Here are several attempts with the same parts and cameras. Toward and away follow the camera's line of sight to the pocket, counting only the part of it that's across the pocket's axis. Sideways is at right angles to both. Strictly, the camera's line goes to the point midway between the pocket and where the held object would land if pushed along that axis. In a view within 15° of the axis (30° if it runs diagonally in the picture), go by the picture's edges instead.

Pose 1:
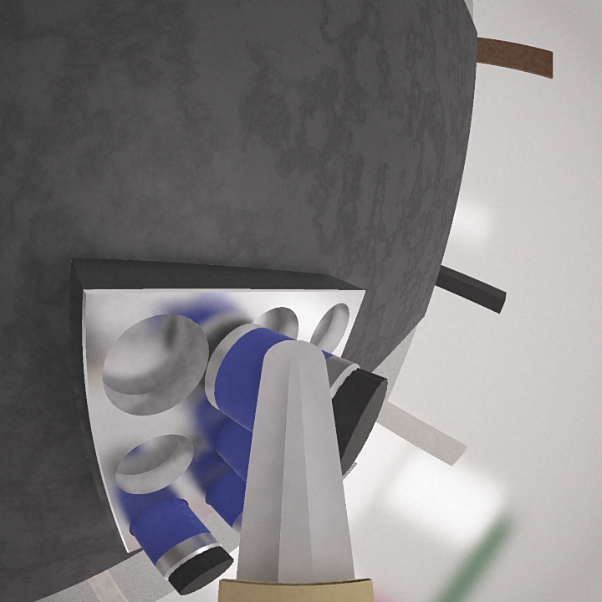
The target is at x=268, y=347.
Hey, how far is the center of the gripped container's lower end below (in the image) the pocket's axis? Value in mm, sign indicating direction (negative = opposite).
17.8

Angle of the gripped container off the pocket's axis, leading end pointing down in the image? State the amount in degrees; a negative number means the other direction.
9
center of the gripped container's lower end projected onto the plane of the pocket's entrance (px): x=234, y=363
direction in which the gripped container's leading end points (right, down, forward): [-0.83, -0.27, 0.50]

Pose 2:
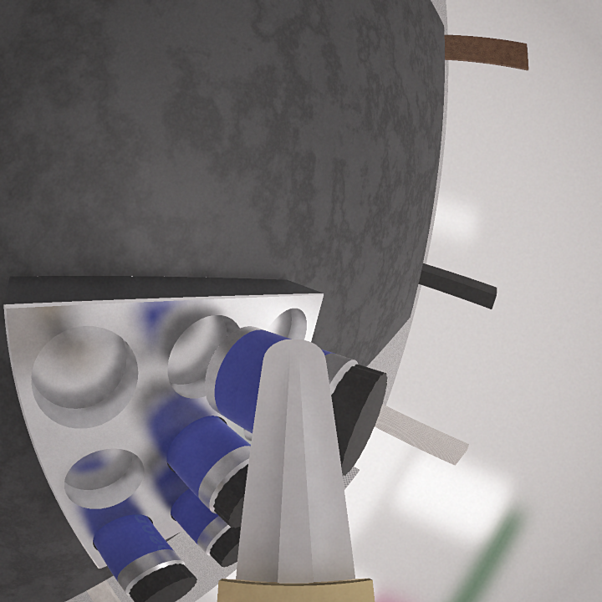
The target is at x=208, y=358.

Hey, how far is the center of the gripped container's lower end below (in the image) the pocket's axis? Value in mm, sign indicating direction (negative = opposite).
-4.6

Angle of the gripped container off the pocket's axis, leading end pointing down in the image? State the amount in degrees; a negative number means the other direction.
7
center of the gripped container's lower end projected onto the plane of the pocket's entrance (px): x=215, y=354
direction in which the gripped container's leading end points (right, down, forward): [-0.84, -0.21, 0.50]

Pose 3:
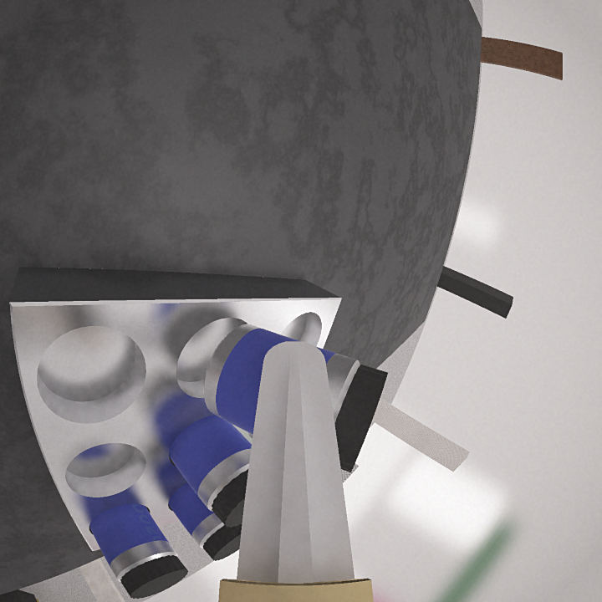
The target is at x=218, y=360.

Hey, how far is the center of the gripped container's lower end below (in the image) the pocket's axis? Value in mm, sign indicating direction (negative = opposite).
-1.7

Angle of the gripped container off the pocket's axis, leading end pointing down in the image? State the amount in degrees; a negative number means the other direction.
17
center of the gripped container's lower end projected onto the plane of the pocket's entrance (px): x=217, y=354
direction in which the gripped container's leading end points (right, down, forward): [-0.90, -0.25, 0.35]

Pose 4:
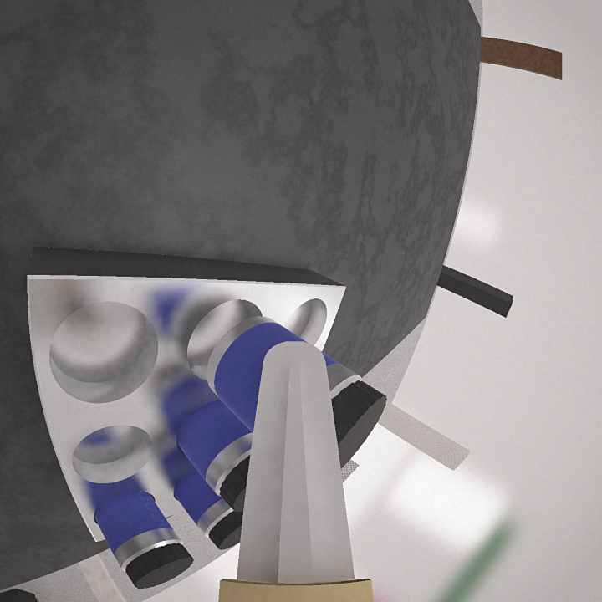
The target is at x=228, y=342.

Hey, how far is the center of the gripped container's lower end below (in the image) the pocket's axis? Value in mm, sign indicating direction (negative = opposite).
0.0

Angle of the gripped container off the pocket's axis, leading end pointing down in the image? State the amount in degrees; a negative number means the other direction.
0
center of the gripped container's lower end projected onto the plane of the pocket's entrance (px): x=228, y=342
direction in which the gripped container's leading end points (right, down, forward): [-0.72, -0.40, 0.57]

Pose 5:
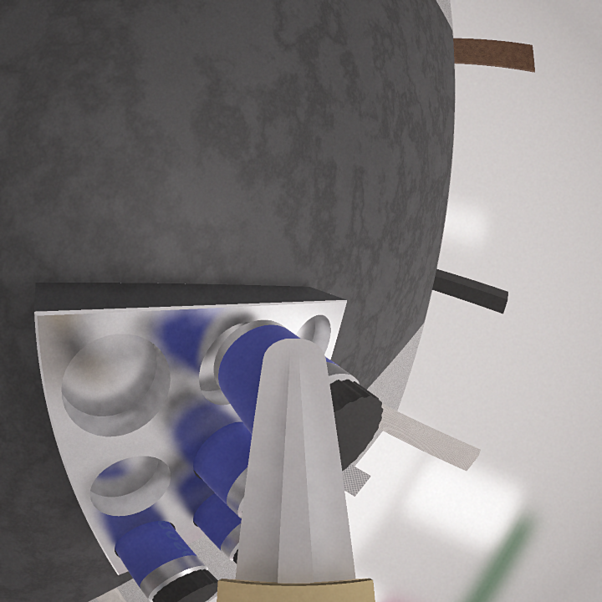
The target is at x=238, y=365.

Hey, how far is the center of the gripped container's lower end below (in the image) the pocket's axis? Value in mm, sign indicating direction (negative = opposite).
-7.6

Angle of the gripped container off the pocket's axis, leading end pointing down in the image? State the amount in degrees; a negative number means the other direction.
-10
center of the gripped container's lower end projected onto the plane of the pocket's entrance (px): x=246, y=354
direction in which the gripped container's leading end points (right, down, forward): [-0.58, -0.33, 0.75]

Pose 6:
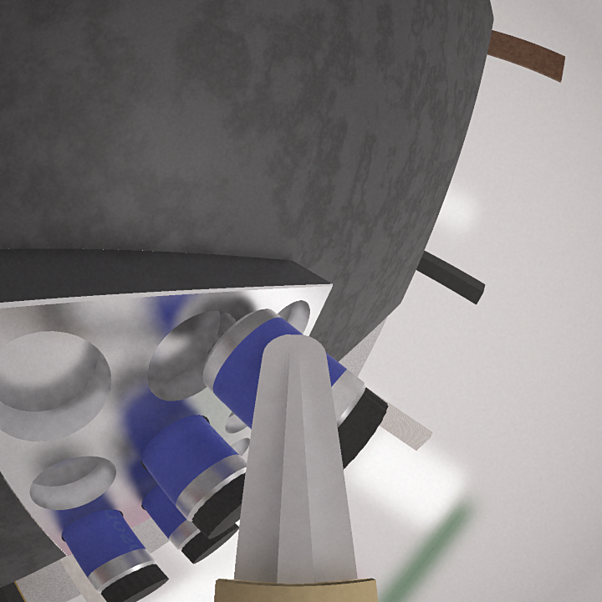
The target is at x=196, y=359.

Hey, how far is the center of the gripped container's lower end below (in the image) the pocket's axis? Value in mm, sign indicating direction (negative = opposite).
-17.8

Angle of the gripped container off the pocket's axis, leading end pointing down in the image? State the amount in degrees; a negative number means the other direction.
0
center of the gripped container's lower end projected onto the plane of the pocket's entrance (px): x=231, y=340
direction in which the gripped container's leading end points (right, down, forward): [-0.76, -0.58, 0.30]

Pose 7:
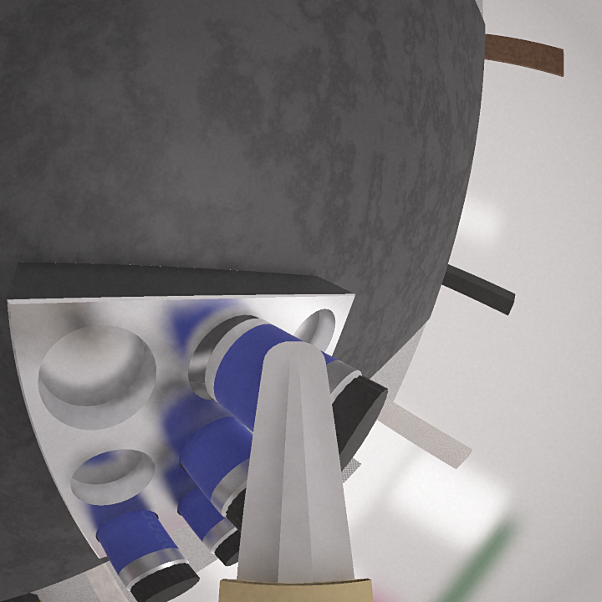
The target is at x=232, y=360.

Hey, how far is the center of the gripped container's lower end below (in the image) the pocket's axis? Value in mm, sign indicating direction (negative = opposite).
-2.8

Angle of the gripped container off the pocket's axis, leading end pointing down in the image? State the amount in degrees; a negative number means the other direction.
5
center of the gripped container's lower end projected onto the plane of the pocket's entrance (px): x=237, y=357
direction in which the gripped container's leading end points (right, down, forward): [-0.78, -0.36, 0.51]

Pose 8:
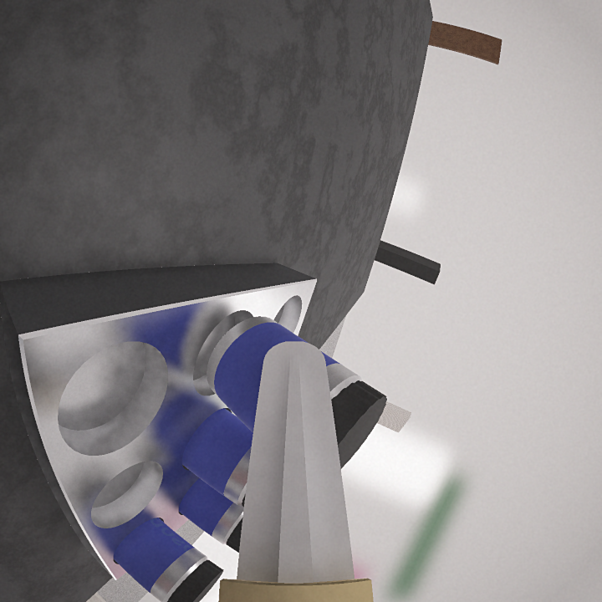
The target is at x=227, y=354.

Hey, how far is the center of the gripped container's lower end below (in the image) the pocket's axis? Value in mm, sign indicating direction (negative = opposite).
-3.7

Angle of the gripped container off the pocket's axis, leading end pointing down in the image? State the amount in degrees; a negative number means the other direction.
-9
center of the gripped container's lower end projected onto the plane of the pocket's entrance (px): x=230, y=348
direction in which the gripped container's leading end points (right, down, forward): [-0.72, -0.40, 0.57]
